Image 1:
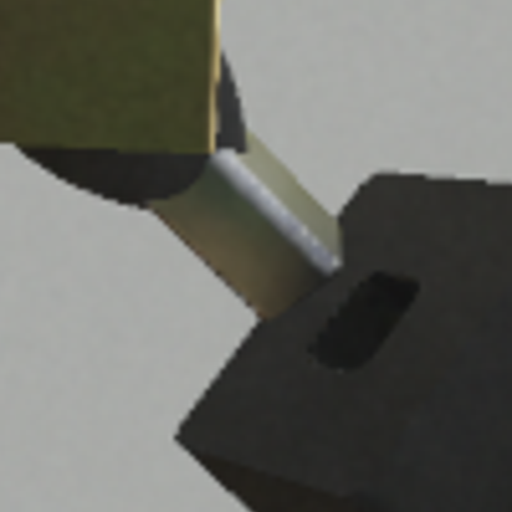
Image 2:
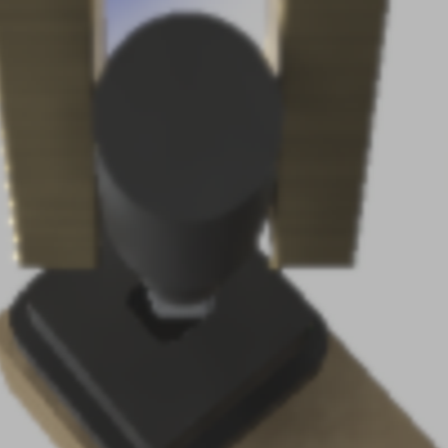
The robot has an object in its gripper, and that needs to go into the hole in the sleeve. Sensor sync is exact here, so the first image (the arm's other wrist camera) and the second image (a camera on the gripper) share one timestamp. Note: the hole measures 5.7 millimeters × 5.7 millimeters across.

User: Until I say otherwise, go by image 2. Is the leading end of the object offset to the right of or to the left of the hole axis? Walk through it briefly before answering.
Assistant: Tip at x=182, y=286, hole at x=168, y=302
Gap along the axis ≈ 4.7 mm
Pushed straight in, it lands at x=182, y=302
Its miss has a component of 13.2 px right
Scale that way ≈ 11.65 px/mm
Offset = 13.2 / 11.65 = 1.1 mm
Answer: Right
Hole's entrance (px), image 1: x=362, y=320
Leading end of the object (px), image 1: x=301, y=271
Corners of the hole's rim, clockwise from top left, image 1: x=365, y=271, x=427, y=281, x=360, y=372, x=300, y=358
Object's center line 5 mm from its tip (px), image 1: x=233, y=204
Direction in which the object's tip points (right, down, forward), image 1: [0.69, 0.68, 0.25]
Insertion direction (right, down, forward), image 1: [0.69, 0.68, 0.25]
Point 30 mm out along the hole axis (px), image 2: x=168, y=181
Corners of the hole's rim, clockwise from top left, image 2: x=121, y=298, x=172, y=257, x=216, y=306, x=164, y=348
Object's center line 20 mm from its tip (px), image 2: x=184, y=207
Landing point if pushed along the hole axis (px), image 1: x=364, y=333
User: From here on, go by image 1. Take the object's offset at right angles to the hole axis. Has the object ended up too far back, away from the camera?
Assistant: No
